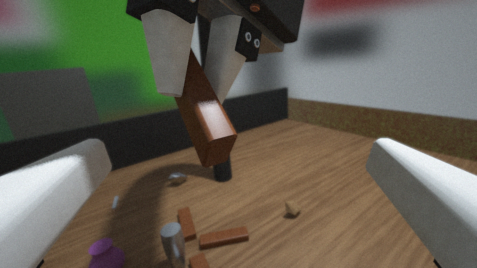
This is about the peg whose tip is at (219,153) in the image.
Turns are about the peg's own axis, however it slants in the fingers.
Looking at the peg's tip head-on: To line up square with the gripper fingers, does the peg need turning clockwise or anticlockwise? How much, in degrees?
30.6 degrees clockwise

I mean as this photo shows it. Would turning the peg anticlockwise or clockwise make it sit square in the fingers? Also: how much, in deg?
30.6 degrees clockwise

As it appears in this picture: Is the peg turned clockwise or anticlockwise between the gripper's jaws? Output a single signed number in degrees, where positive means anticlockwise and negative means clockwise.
30.6

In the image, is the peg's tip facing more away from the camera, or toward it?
toward

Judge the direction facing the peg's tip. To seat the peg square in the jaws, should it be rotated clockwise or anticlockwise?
clockwise
